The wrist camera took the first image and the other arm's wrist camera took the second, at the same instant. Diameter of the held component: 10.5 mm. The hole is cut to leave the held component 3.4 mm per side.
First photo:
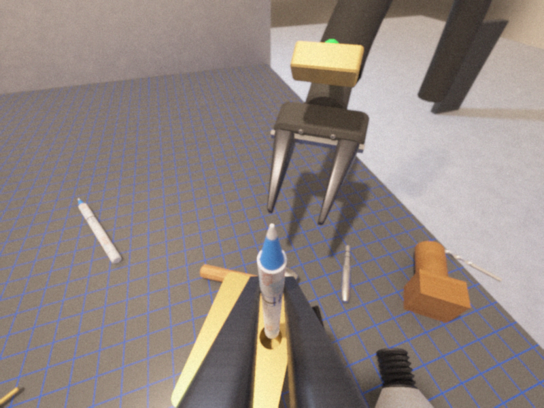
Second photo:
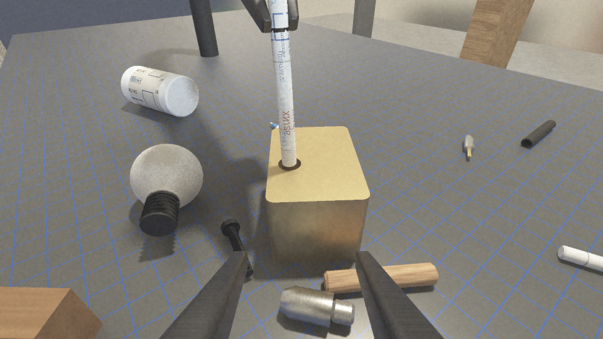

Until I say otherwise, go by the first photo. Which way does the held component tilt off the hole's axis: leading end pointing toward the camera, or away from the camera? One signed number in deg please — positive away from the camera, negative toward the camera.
5.3

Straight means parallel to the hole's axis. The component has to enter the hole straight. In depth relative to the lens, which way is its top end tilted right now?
Toward the lens

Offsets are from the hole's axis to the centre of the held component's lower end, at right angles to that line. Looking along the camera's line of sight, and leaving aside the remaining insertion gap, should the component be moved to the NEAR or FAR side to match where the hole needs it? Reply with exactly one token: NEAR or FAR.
NEAR

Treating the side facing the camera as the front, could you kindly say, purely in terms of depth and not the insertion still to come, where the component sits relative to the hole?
Behind it
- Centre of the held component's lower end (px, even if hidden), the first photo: [272, 331]
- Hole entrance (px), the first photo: [270, 336]
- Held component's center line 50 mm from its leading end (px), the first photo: [272, 313]
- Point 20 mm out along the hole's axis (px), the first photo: [270, 328]
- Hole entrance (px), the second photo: [289, 163]
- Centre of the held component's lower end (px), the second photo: [289, 164]
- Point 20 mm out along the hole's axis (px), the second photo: [288, 140]
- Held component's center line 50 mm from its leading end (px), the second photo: [284, 96]
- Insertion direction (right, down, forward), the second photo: [0.01, 0.80, 0.60]
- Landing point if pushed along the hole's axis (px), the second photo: [289, 166]
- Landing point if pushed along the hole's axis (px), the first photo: [272, 331]

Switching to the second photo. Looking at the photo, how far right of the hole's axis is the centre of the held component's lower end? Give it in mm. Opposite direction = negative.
-0.1
